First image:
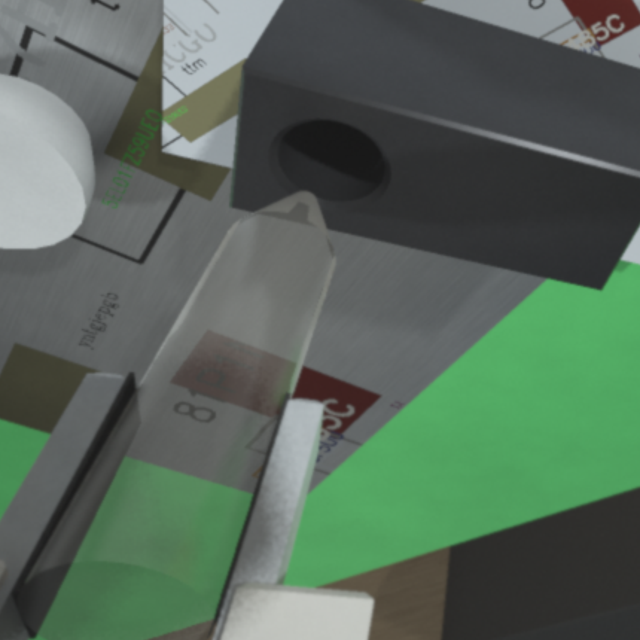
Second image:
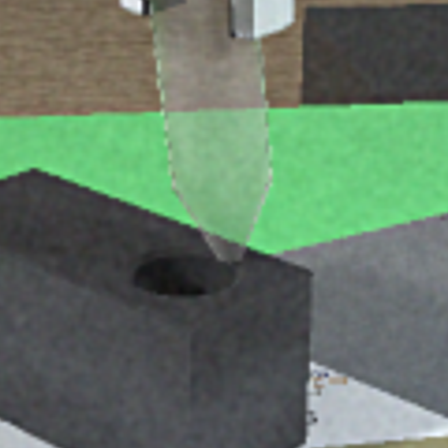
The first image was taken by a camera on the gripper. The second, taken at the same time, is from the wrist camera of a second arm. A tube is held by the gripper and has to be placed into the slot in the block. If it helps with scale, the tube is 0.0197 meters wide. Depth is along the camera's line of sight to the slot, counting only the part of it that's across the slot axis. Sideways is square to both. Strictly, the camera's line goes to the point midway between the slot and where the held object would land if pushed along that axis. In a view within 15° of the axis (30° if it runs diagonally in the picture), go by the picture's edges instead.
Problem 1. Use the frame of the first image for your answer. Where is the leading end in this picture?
(304, 201)
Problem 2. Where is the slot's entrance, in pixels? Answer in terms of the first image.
(330, 167)
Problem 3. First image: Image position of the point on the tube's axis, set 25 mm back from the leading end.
(268, 282)
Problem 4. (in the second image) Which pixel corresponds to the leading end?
(230, 256)
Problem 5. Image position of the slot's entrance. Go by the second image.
(184, 270)
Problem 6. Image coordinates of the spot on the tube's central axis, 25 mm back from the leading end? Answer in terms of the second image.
(218, 147)
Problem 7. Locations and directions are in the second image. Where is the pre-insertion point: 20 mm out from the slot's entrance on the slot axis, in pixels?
(184, 177)
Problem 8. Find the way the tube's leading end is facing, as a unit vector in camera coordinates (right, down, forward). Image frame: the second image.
[0.02, 0.83, 0.56]
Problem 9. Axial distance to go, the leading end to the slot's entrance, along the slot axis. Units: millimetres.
1.1 mm
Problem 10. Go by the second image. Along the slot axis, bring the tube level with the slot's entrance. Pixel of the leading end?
(230, 260)
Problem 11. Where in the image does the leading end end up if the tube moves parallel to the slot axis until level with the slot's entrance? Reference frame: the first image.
(306, 197)
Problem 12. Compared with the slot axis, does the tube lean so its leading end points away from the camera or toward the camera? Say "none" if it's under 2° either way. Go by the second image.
away
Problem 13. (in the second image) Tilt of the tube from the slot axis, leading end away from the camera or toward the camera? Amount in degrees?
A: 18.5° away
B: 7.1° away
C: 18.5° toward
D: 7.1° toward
B
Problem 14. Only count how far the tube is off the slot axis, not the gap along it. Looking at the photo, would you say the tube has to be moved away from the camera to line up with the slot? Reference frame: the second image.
No
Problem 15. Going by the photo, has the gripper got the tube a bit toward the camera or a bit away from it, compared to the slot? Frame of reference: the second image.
A bit away from the camera, 4.8 mm.
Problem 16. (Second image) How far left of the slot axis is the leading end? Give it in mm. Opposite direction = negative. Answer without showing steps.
-9.1
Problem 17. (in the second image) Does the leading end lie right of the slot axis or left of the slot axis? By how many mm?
9.1 mm right
